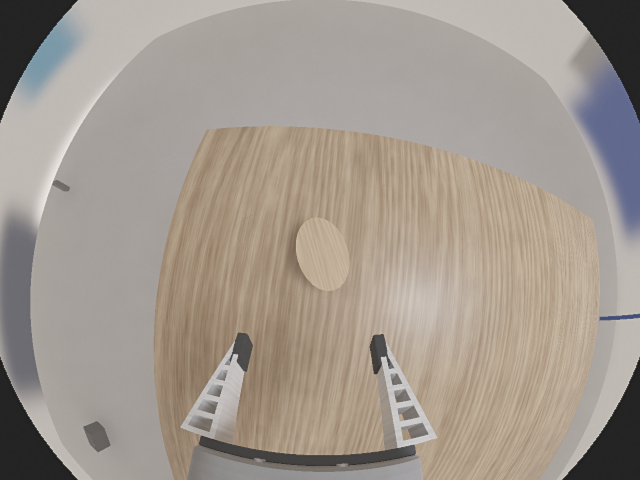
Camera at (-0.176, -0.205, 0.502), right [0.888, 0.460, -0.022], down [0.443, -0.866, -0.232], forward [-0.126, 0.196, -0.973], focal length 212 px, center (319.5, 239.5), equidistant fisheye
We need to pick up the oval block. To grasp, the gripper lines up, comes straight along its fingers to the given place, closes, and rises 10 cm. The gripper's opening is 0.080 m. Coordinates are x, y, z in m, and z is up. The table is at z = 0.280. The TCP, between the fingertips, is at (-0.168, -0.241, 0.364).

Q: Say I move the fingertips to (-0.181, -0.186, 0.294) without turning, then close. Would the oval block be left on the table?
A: No

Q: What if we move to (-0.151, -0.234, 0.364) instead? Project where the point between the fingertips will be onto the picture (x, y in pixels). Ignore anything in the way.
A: (338, 345)

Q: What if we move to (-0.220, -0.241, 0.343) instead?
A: (252, 302)

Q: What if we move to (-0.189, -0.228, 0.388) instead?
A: (283, 316)

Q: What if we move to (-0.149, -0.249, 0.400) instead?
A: (331, 388)
